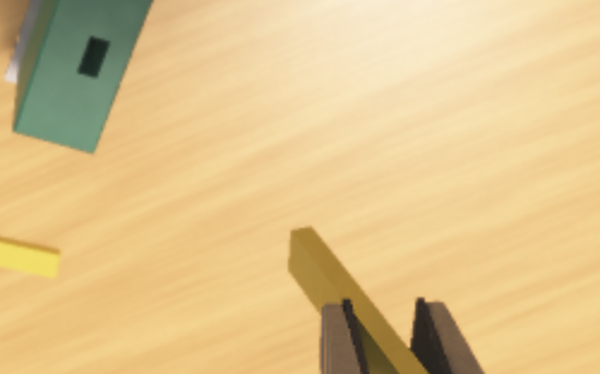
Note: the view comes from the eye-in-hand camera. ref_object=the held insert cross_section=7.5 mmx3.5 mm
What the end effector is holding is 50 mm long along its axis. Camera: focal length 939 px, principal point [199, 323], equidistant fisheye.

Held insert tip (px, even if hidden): [298, 246]
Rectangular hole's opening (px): [93, 57]
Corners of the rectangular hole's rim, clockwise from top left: [90, 35], [110, 41], [96, 78], [76, 72]
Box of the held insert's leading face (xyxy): [289, 227, 307, 265]
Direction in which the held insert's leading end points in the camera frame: [-0.34, -0.60, 0.73]
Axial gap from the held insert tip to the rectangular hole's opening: 57.2 mm
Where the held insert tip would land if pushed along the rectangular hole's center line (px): [234, 103]
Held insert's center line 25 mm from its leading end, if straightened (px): [340, 344]
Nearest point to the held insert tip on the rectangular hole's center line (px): [109, 190]
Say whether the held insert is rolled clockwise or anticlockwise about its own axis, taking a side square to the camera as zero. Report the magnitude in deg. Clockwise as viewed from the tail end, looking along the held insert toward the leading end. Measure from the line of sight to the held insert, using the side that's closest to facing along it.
Clockwise, 33.3 degrees
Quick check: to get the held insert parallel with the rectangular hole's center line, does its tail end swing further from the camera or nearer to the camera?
Nearer
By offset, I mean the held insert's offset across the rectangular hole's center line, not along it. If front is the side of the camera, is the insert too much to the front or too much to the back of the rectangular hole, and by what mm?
Too much to the back, 18.5 mm.
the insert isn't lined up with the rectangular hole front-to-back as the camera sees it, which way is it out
back, away from the camera
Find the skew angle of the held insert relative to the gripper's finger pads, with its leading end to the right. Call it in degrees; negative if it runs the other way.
-19.3
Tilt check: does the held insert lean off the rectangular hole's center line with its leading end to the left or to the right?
Left
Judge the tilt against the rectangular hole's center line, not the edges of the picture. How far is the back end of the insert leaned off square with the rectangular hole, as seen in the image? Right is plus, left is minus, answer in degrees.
10.5°
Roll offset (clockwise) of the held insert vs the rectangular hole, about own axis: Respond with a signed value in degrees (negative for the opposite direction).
-22.7
